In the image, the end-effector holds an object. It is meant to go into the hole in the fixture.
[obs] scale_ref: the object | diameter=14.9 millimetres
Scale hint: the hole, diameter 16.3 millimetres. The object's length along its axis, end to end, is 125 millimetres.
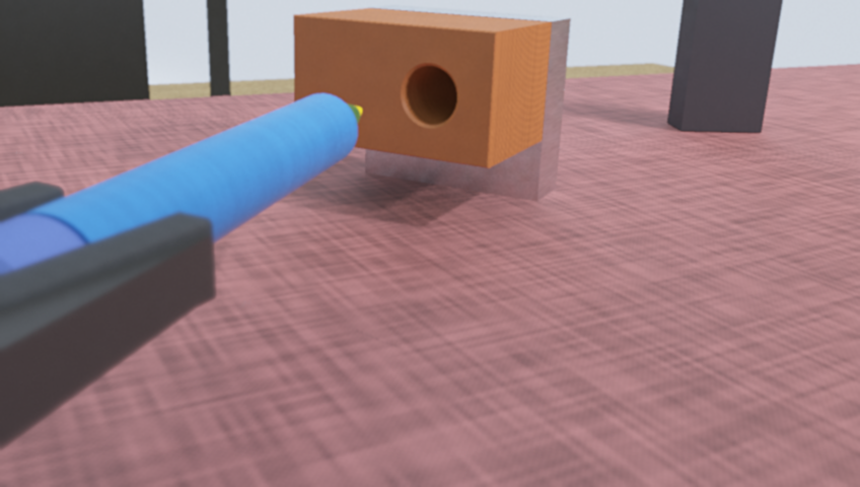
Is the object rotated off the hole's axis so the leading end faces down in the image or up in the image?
up
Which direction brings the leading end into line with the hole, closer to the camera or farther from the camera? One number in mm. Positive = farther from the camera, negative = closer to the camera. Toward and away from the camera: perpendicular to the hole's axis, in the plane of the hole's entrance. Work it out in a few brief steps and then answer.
Leading end at [359, 110], hole at [429, 96]
Gap along the axis ≈ 36.6 mm
Pushed straight in, it lands at [429, 90]
Its miss has a component of 1.4 px closer to the camera
Scale that way ≈ 3.25 px/mm
Offset = 1.4 / 3.25 = 0.4 mm
Final answer: 0.4
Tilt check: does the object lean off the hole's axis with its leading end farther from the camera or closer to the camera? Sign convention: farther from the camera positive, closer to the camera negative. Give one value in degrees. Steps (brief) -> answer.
If it were straight, the object would be seen about 33° from end-on
It's seen about 21° from end-on
Its rear end leans 33 - 21 = 12° closer to the camera, so its leading end points farther from the camera
Final answer: 12
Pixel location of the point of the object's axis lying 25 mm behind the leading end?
[321, 130]
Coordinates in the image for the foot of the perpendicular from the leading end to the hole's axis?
[359, 116]
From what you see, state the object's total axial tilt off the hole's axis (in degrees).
13
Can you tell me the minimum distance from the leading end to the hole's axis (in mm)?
1.5
